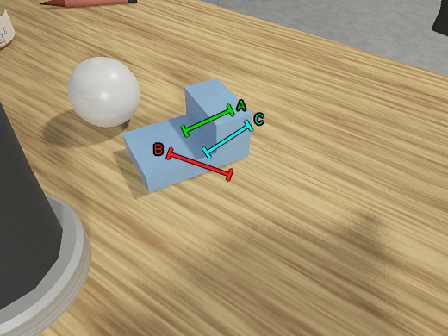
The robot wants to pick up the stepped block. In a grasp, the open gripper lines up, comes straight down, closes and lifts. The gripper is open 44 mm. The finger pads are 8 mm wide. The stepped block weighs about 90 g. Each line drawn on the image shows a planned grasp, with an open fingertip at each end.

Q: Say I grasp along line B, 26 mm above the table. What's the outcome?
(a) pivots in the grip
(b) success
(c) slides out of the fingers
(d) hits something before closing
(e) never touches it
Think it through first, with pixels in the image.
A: Open fingertips: (169, 153) and (229, 174)
Way in: clear.
Between the pads: nothing. They close 10 mm short of it.
Answer: e
